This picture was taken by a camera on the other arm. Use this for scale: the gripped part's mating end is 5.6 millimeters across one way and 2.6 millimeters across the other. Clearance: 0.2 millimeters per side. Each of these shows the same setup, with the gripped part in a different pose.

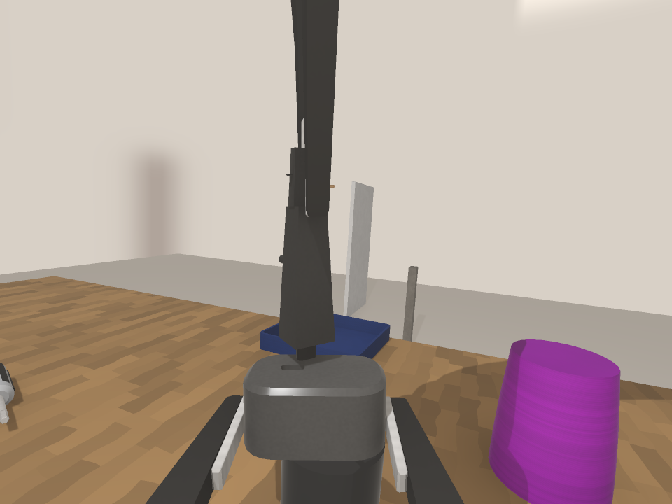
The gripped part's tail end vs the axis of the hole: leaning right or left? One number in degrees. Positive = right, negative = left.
0

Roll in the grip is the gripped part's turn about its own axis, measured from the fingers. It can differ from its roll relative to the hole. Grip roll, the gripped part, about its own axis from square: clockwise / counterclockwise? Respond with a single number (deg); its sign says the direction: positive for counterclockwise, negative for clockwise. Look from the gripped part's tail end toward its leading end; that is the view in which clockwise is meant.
21

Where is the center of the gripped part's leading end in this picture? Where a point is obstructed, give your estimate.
(306, 357)

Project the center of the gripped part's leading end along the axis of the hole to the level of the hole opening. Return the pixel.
(306, 358)

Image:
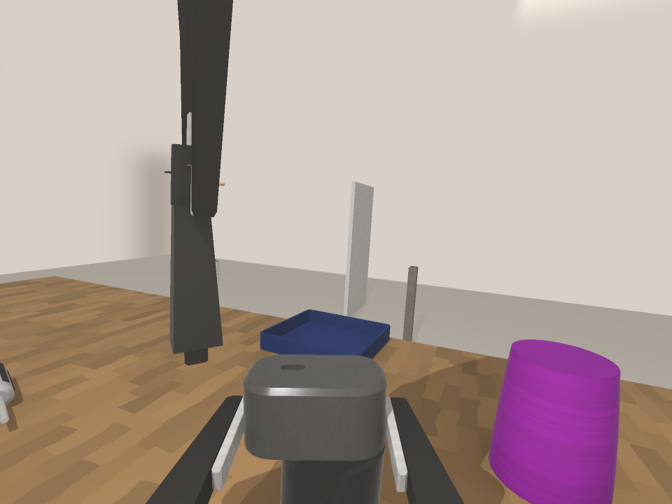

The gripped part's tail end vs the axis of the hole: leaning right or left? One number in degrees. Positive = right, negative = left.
0

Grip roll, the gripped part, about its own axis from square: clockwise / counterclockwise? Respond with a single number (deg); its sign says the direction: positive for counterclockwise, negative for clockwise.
0

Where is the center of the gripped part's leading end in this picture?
(196, 362)

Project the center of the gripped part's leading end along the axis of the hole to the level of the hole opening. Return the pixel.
(196, 362)

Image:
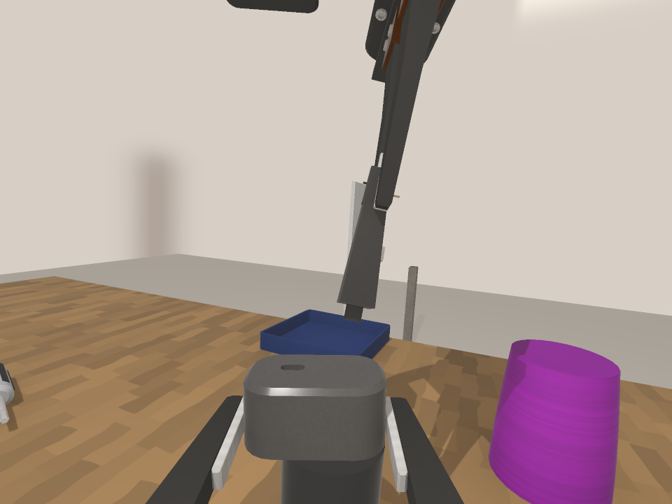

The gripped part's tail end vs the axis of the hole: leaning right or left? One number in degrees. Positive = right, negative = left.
11

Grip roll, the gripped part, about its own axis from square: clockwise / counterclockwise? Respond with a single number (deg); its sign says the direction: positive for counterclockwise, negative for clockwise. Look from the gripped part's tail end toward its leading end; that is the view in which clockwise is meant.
0

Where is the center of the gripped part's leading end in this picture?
(352, 321)

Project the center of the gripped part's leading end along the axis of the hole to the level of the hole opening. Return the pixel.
(351, 330)

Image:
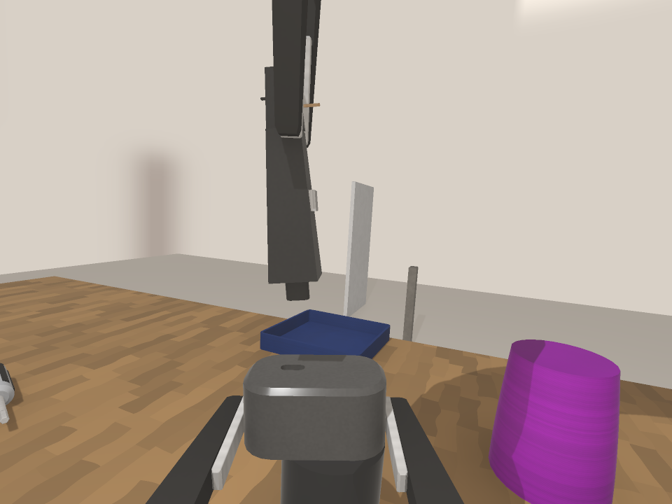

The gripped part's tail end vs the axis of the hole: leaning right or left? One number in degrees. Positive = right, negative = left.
-4

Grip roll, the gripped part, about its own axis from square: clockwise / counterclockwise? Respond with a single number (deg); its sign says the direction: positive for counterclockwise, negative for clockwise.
0

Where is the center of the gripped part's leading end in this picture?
(298, 299)

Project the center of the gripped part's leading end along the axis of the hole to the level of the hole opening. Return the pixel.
(298, 367)

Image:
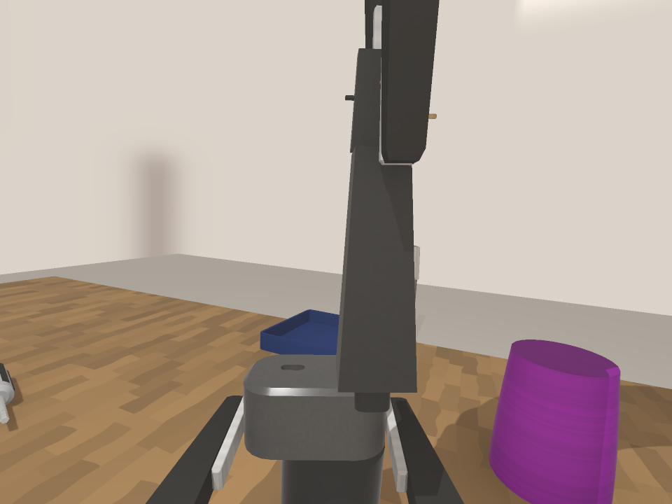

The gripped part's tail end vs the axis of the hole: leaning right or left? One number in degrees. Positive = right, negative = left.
1

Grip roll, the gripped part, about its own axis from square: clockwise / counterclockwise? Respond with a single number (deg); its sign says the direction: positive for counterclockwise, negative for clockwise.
0

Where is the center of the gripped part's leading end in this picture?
(371, 407)

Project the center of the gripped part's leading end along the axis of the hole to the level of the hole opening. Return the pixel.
(370, 454)

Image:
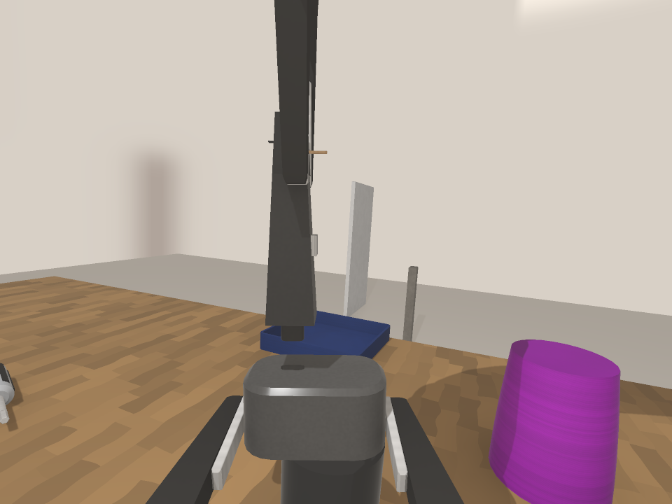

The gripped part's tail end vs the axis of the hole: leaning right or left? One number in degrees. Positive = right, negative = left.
0

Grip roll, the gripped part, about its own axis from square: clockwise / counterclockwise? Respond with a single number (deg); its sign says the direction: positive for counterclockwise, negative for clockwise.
0

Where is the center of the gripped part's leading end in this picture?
(292, 339)

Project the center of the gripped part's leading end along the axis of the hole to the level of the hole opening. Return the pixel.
(292, 367)

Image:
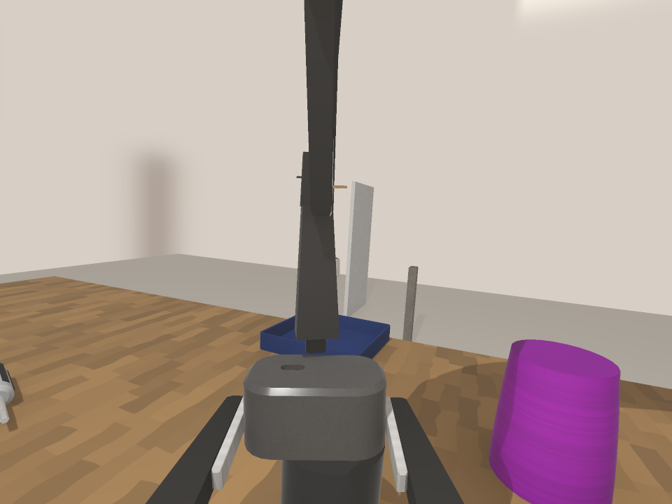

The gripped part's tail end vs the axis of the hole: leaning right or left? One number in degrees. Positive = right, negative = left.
0

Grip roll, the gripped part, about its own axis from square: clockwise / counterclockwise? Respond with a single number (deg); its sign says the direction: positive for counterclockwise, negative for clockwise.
11

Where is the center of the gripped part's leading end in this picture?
(316, 351)

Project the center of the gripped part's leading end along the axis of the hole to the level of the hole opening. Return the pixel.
(316, 352)

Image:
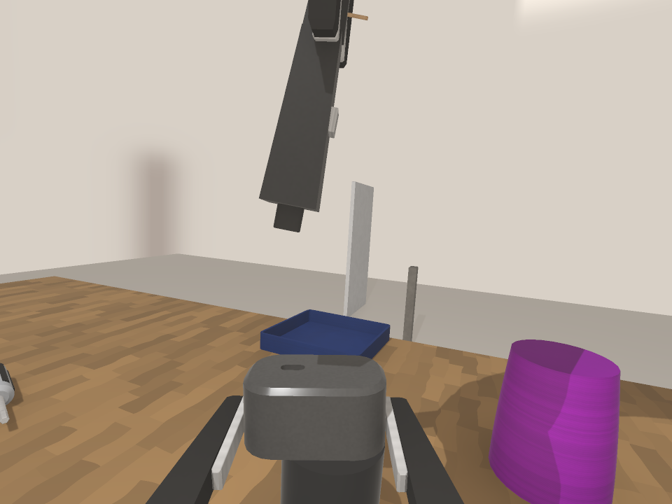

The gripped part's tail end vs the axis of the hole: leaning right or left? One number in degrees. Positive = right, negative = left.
11

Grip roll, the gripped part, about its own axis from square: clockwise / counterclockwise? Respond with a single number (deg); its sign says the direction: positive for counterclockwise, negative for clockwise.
6

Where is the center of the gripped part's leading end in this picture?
(286, 230)

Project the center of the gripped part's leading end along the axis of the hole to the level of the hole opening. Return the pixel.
(287, 387)
